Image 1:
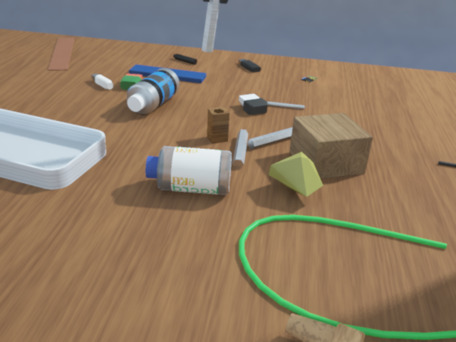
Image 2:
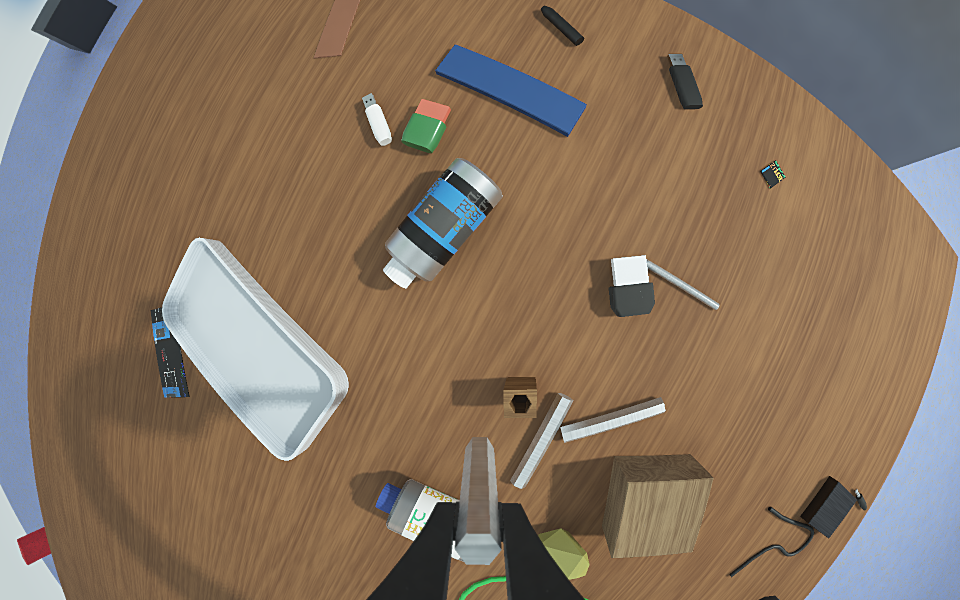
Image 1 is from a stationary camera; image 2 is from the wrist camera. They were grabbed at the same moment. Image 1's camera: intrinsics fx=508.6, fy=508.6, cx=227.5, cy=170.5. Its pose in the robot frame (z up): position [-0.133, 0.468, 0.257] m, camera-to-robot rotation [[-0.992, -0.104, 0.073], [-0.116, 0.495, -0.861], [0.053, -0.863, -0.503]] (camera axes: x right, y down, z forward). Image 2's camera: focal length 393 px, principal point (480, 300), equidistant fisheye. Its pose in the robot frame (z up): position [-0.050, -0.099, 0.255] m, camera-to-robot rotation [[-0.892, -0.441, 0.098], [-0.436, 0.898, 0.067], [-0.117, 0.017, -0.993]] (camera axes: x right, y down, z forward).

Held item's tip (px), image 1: (207, 50)
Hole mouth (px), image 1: (218, 110)
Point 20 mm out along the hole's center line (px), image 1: (219, 93)
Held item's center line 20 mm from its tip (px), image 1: (209, 31)
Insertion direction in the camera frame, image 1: [-0.05, 0.86, 0.50]
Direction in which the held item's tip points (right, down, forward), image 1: [-0.16, 0.87, 0.46]
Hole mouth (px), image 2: (520, 404)
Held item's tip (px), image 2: (479, 448)
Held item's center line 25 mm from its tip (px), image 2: (479, 473)
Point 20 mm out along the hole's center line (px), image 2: (519, 414)
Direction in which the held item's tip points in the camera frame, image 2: [0.01, -0.01, 1.00]
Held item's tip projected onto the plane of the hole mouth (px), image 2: (493, 404)
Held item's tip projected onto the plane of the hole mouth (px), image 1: (205, 112)
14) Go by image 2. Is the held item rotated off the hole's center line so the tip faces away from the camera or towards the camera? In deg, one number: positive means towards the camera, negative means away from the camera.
-1
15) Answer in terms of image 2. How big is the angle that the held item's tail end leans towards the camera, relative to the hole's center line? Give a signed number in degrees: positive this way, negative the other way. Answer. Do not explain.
1
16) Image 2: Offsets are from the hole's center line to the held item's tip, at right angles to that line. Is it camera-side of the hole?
No.
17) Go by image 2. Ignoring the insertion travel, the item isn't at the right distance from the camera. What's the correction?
Bring it closer to the camera.
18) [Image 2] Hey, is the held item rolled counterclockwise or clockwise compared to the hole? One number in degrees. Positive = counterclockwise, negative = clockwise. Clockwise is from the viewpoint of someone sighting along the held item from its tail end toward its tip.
-2
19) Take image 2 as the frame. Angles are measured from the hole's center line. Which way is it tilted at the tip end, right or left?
left
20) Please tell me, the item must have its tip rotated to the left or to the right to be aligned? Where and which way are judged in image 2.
To the right.
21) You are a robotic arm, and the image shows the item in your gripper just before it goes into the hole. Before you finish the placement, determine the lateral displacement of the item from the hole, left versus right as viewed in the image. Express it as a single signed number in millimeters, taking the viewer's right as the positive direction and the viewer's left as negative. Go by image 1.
-14.6 mm
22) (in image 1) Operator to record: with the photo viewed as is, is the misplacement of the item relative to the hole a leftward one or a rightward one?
Leftward
